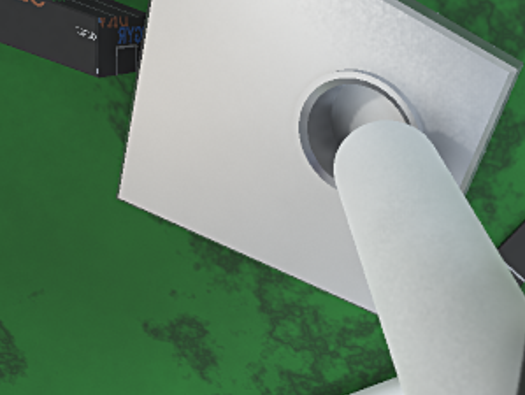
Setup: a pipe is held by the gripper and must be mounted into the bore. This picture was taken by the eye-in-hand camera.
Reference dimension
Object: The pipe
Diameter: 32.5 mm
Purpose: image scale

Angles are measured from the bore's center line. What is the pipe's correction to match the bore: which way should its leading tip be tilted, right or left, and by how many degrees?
Right, 24 degrees
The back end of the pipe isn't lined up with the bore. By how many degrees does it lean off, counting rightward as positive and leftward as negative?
+24°
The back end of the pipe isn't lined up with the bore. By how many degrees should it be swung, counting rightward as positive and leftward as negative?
-24°
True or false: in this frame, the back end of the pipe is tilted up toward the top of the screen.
False
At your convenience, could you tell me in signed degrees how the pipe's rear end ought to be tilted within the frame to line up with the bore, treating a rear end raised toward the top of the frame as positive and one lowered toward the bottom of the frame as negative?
+13°
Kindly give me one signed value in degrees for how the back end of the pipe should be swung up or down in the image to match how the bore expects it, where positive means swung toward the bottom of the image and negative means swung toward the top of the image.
-13°
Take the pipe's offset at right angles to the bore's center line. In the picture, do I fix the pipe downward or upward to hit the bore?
Fix it upward in the picture.
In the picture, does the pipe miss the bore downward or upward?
It misses downward in the picture.
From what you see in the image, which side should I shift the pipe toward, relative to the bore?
The left
